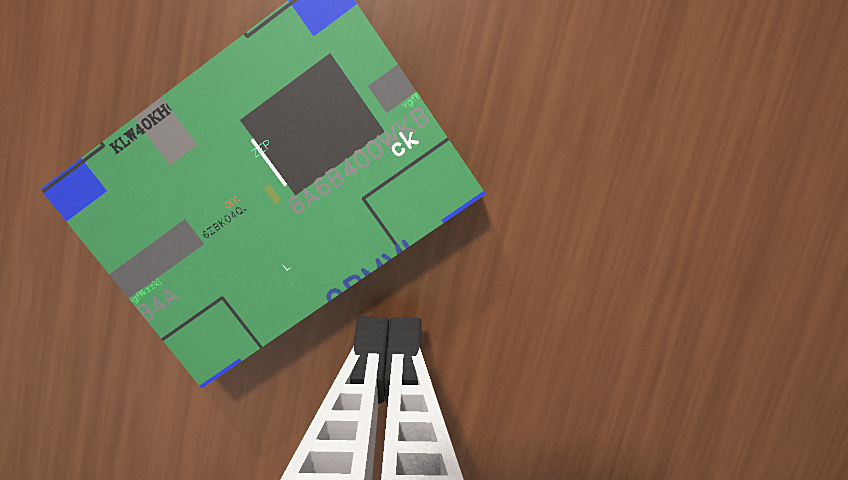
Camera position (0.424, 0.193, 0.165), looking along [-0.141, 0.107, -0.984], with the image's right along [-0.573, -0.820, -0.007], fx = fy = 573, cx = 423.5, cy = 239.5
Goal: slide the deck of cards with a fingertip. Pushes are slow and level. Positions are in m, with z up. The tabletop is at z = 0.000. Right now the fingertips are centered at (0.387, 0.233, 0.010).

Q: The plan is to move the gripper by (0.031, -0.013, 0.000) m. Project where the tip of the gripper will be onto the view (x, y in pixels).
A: (362, 212)

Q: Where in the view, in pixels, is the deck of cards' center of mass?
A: (272, 188)

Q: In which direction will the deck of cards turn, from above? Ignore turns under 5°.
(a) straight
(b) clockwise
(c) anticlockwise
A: c
